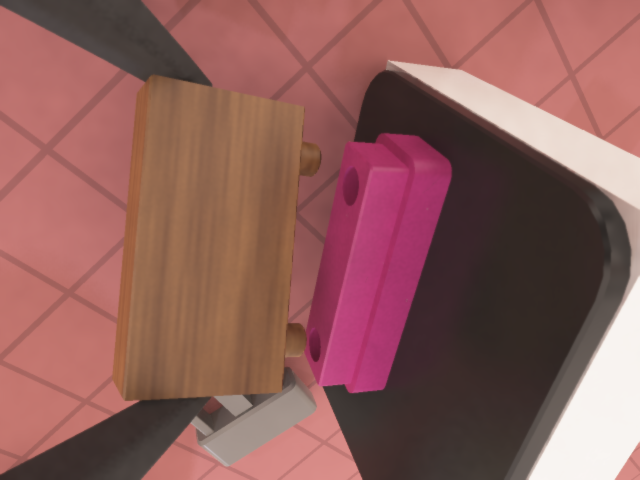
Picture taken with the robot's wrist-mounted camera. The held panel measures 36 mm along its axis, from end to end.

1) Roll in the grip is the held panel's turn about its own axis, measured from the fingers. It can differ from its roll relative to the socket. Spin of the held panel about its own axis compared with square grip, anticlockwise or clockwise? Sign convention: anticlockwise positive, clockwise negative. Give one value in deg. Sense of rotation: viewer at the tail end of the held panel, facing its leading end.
-1
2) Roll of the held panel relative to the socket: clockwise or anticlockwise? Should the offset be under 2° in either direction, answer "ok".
anticlockwise
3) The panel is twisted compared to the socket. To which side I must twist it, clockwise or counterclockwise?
Clockwise
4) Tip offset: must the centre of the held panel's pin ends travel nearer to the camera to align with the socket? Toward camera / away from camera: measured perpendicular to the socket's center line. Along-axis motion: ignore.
yes
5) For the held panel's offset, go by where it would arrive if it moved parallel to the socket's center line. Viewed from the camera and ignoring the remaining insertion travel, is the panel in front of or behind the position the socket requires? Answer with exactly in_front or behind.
behind
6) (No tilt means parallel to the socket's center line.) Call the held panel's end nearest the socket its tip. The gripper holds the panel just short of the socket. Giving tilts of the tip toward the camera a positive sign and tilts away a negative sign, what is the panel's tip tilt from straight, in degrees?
-7°
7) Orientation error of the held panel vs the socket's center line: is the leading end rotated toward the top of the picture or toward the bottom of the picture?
down
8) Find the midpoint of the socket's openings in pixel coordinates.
[331, 271]
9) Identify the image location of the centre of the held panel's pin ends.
[307, 250]
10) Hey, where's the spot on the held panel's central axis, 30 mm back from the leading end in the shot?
[163, 238]
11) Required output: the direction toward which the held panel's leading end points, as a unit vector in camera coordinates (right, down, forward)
[0.88, 0.08, 0.46]
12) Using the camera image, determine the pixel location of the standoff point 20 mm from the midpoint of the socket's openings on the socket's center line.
[232, 274]
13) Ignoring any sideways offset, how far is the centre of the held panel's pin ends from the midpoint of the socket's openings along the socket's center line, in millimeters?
2.6 mm
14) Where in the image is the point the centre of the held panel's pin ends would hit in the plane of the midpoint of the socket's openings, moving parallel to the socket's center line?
[319, 249]
